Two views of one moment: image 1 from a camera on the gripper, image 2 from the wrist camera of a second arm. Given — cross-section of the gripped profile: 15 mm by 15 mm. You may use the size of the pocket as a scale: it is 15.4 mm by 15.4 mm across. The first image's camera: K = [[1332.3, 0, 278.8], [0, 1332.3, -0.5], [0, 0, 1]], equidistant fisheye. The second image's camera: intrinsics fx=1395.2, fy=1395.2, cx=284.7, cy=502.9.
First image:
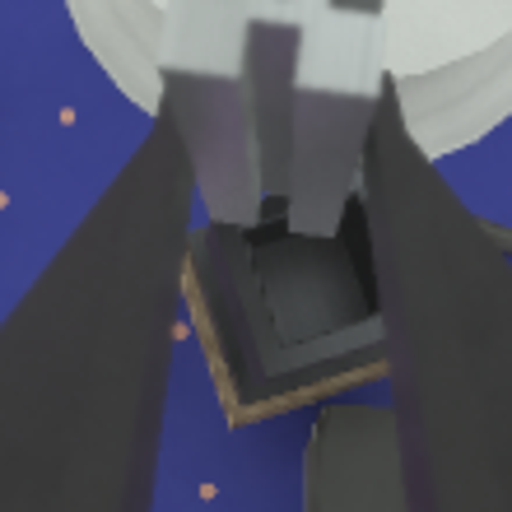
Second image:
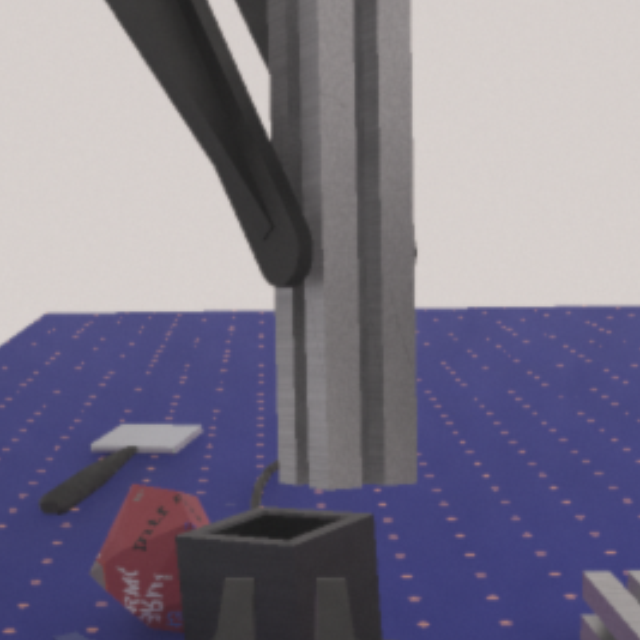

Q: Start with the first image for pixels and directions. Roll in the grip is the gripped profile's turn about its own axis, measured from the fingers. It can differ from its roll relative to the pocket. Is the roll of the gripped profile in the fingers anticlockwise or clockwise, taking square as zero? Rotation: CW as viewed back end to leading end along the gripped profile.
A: Clockwise

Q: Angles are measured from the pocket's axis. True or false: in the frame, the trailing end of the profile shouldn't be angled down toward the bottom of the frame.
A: True

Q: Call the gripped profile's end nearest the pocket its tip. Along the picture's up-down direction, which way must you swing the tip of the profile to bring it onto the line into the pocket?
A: Downward

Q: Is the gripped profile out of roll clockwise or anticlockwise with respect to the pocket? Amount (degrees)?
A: Clockwise, 27 deg

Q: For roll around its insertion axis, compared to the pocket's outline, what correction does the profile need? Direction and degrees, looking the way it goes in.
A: Counterclockwise 27°

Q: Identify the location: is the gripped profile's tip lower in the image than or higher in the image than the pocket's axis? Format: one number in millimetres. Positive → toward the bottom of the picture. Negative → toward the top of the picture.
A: -11

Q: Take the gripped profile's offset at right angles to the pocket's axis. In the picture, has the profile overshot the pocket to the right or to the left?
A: It has overshot to the left.

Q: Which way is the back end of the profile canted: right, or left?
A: It's canted left.

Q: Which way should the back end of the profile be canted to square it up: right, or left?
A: It should be canted right.
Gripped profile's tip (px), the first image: (281, 169)
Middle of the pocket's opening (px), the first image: (321, 268)
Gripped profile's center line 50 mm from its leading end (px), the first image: (281, 65)
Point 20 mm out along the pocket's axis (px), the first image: (344, 242)
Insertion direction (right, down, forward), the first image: [-0.09, 0.34, 0.94]
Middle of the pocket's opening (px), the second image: (275, 524)
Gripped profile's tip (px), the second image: (347, 482)
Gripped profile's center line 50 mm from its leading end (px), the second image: (340, 138)
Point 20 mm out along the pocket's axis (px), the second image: (265, 395)
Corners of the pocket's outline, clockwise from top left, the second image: (205, 532), (264, 511), (344, 517), (287, 539)
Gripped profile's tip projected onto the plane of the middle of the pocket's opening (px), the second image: (350, 527)
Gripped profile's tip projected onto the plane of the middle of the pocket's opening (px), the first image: (275, 180)

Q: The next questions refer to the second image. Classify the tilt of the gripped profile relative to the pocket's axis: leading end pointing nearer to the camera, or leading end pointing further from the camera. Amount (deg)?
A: Nearer, 5 deg

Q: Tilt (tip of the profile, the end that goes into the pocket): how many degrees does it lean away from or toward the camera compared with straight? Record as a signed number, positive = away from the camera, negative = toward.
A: -5°

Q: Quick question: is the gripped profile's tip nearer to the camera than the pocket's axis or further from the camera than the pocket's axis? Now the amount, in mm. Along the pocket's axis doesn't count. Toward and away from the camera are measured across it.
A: Nearer, 6 mm

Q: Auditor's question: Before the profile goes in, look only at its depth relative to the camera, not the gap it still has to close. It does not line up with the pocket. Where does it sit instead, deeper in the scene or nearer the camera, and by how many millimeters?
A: Nearer the camera, 6 mm
